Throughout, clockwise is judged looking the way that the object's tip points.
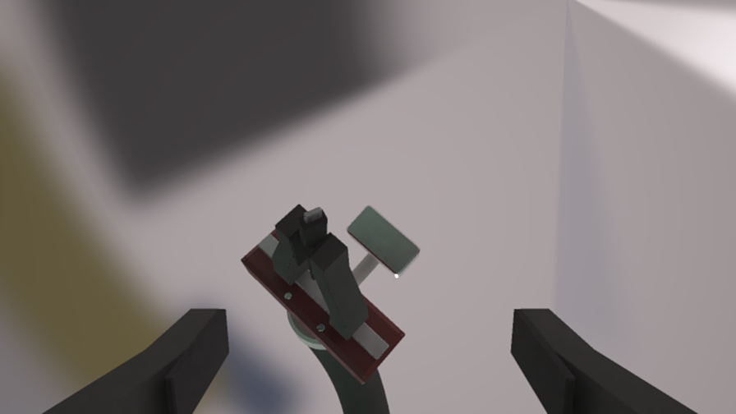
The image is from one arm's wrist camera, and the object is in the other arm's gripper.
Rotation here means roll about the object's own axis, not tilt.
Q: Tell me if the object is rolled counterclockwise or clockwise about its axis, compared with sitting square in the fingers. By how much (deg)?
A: counterclockwise, 19°
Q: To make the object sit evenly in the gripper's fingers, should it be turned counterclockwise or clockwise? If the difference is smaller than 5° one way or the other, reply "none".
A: clockwise
